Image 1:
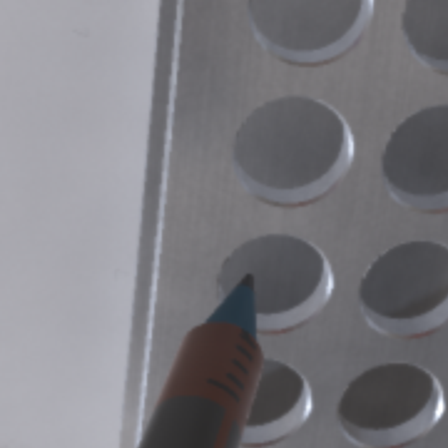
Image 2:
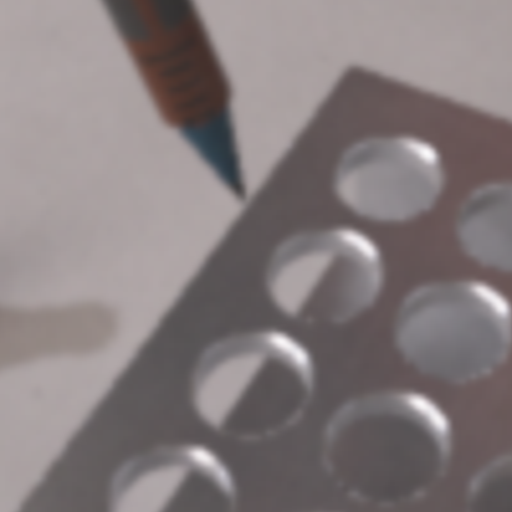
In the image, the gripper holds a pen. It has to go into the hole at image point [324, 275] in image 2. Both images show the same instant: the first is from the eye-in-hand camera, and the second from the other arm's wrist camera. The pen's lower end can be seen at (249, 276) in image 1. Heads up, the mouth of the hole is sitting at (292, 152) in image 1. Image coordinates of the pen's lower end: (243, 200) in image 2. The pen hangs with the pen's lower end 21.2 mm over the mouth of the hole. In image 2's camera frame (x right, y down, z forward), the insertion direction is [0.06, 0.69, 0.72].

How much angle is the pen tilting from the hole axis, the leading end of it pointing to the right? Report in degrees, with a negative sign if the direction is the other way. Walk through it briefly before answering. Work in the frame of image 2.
Leading end at (243, 200)
30 mm back along its center line: (158, 22)
If it were straight, that would be at (222, 27)
The difference has a component of 65.5 px to the left
At about 8.97 px/mm, that's 65.5 / 8.97 = 7.3 mm
Its tail end leans asin(7.3 / 30) = 14° that way, so its leading end points to the right
Answer: 14

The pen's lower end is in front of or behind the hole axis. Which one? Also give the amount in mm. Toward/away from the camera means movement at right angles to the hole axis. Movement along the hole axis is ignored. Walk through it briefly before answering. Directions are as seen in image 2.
Image 2: leading end at (243, 200), hole at (324, 275)
Image 1: leading end at (249, 276), hole at (292, 152)
Let g be the gap along the axis, d the offset away from image 2's camera, and s the offset to the right in image 2
s ≈ -10.0 mm
In image 2 it looks 10.0 mm out along the axis: 0.58 g + 0.81 d + 0.04 s = 10.0
In image 1 it looks 12.7 mm out along the axis: 0.42 g - 0.89 d - 0.16 s = 12.7
Solving: g = 21.3 mm, d = -2.4 mm
Answer: 2.4 mm in front

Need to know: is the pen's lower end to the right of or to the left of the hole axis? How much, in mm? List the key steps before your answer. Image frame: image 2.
Leading end at (243, 200), hole at (324, 275)
Gap along the axis ≈ 21.2 mm
Pushed straight in, it lands at (254, 294)
Its miss has a component of 70.6 px to the left
Scale that way ≈ 7.06 px/mm
Offset = 70.6 / 7.06 = 10.0 mm
Answer: 10.0 mm left

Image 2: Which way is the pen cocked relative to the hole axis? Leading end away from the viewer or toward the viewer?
Toward
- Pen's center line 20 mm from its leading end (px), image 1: (216, 370)
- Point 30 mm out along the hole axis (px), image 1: (326, 259)
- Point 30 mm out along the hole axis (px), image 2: (317, 133)
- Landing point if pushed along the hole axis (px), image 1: (234, 200)
